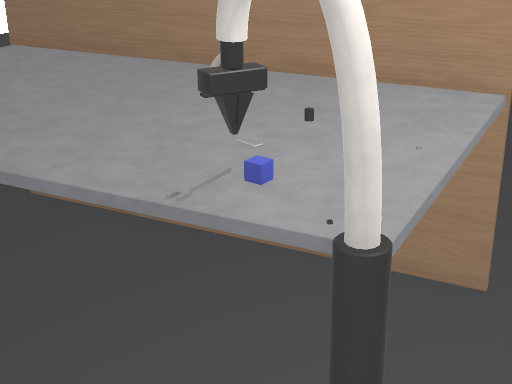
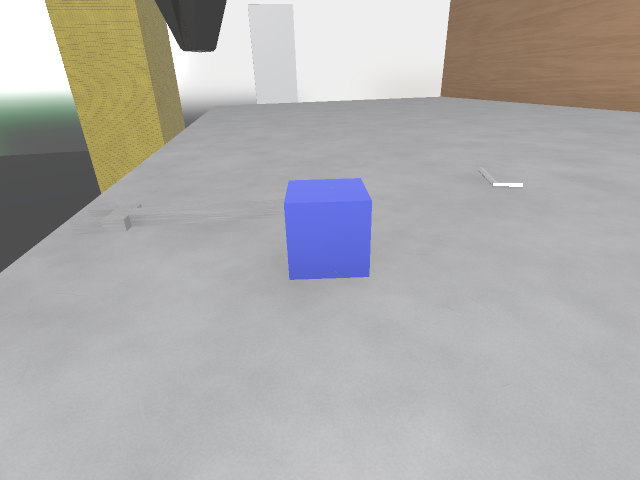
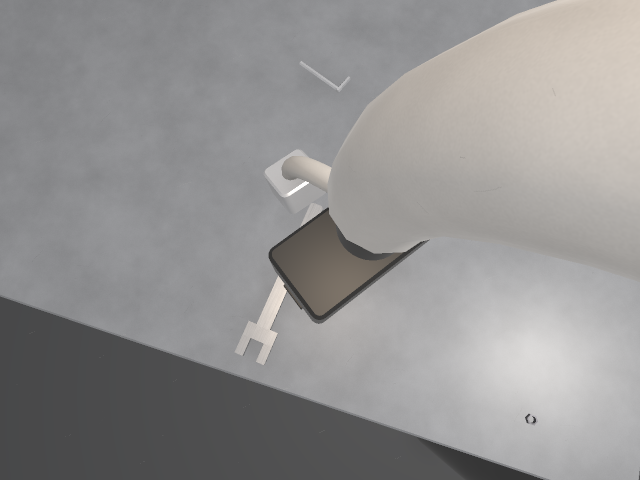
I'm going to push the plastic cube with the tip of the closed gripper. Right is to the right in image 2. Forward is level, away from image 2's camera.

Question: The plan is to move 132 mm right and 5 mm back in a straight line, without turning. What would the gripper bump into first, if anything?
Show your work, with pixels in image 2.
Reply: Path of the gripper's tip: (198, 51) to (489, 41)
Height above the table: 105 mm to 105 mm
Nothing is in the way.
Answer: Nothing
